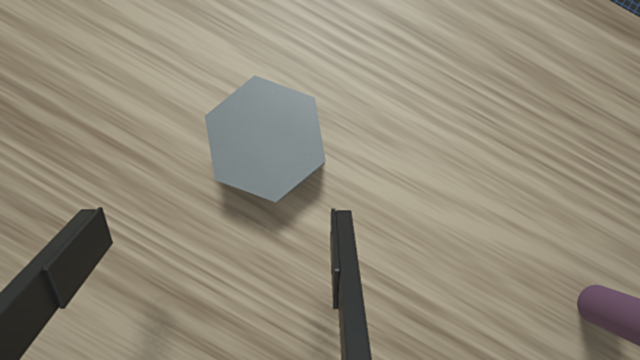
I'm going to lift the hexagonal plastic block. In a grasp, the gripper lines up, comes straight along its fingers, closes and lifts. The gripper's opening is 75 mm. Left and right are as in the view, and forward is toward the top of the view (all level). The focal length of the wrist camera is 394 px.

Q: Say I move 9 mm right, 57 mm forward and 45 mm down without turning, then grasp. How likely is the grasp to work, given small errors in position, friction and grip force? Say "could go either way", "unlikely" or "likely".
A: unlikely

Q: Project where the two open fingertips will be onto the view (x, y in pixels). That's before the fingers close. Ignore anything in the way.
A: [182, 90] and [346, 91]
